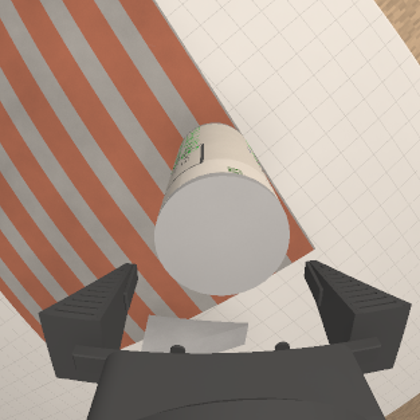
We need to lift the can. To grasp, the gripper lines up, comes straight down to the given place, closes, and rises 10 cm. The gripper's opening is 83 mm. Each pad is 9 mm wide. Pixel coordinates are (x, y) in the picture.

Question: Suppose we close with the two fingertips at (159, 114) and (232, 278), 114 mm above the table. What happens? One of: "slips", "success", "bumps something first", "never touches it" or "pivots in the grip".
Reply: success
